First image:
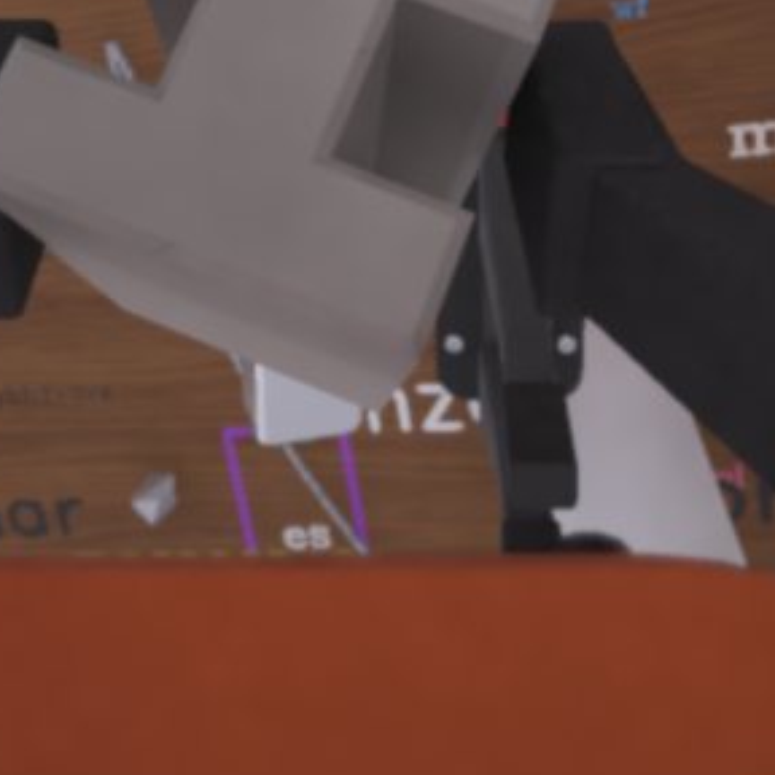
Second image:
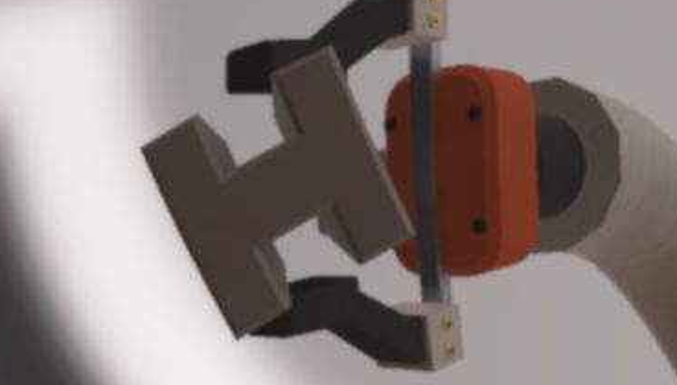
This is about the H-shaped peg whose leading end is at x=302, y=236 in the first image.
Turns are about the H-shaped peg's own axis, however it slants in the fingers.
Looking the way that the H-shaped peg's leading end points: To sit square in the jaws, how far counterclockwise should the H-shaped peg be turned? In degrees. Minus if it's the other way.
+22

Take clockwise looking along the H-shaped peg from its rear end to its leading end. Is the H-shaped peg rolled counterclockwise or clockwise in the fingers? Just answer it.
Clockwise

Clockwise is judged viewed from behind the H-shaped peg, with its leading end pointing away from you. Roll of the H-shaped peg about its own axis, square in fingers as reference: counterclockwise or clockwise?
Clockwise

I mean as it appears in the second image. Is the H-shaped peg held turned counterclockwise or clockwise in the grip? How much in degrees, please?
Counterclockwise, 22°
